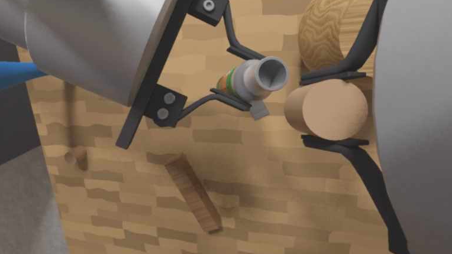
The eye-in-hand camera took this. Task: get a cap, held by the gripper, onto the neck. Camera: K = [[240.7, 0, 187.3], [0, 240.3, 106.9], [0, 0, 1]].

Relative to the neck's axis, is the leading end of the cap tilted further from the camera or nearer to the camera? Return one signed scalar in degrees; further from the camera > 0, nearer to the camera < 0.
+12
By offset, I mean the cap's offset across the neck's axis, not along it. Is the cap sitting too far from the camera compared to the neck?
Yes
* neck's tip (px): [272, 73]
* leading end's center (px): [308, 109]
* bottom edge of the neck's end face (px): [275, 90]
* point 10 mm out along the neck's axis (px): [284, 69]
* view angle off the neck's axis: 25°
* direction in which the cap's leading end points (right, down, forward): [0.13, 0.01, 0.99]
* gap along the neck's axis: 2.5 mm
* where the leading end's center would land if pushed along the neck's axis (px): [304, 109]
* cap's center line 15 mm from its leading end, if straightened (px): [333, 108]
